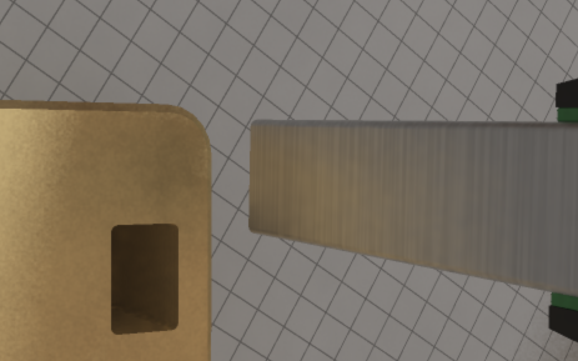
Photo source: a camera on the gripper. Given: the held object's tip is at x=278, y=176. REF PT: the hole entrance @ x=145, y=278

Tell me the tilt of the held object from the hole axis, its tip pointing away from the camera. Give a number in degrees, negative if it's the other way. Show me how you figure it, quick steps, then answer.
If it were straight, the held object would be seen about 31° from end-on
It's seen about 32° from end-on
Its rear end leans 32 - 31 = 1° away from the camera, so its tip points towards the camera
Answer: -1

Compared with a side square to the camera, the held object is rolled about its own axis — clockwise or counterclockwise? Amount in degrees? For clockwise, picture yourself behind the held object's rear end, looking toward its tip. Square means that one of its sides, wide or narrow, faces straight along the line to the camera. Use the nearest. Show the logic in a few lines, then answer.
Across its tip, its midline runs from x=277, y=224 to x=279, y=127
Square to the camera, that would run from x=273, y=224 to x=283, y=127
So it's rolled about 5° counterclockwise
Answer: counterclockwise, 5°

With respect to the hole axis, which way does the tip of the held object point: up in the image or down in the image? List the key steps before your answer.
Tip at x=278, y=176
50 mm back along its center line: x=484, y=196
If it were straight, that would be at x=480, y=183
The difference has a component of 11.7 px down in the image
At about 7.85 px/mm, that's 11.7 / 7.85 = 1.5 mm
Its rear end leans asin(1.5 / 50) = 2° that way, so its tip points up in the image
Answer: up

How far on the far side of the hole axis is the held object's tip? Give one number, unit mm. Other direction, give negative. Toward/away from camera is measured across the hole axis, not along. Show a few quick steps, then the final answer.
Tip at x=278, y=176, hole at x=145, y=278
Gap along the axis ≈ 17.3 mm
Pushed straight in, it lands at x=230, y=174
Its miss has a component of 69.6 px away from the camera
Scale that way ≈ 4.98 px/mm
Offset = 69.6 / 4.98 = 14.0 mm
Answer: +14.0
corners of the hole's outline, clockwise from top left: x=110, y=225, x=178, y=223, x=178, y=329, x=110, y=335
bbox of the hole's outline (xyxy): [110, 223, 178, 335]
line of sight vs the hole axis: 24°
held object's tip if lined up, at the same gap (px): x=187, y=289
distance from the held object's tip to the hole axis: 25.0 mm
